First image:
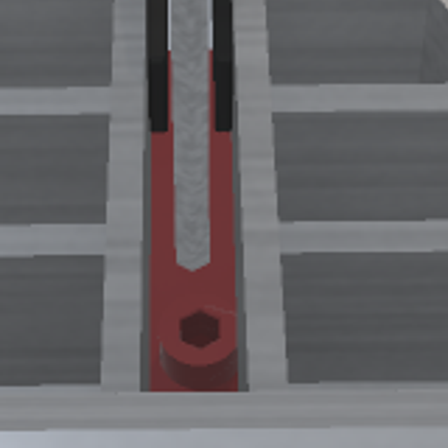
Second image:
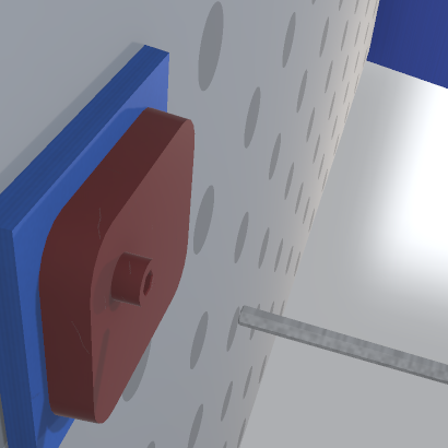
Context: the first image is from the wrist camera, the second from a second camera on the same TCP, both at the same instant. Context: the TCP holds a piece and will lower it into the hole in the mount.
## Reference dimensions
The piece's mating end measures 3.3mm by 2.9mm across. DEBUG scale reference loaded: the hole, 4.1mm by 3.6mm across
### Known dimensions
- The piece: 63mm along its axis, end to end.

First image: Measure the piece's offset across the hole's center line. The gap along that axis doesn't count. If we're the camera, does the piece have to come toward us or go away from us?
away from us

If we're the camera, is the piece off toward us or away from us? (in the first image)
toward us

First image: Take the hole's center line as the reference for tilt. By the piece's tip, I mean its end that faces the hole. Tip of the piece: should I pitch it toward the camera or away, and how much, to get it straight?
Toward, 2°

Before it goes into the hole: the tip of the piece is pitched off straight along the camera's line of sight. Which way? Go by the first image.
Away from the lens

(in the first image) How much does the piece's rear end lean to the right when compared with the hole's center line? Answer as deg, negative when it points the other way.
2

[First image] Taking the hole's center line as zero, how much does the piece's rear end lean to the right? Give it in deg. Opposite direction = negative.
2
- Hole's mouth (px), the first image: (199, 328)
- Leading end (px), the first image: (192, 256)
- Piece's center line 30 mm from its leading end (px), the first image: (189, 33)
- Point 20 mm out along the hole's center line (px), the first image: (191, 197)
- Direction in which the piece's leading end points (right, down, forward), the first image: [0.01, 0.73, 0.68]
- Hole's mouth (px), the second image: (148, 283)
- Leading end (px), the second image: (240, 314)
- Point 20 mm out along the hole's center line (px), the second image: (278, 316)
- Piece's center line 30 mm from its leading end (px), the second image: (422, 367)
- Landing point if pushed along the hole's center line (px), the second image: (143, 290)
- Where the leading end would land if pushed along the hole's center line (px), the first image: (198, 348)

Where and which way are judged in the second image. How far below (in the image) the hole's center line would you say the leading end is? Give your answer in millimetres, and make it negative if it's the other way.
1.3

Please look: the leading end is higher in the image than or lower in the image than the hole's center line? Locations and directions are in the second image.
Lower
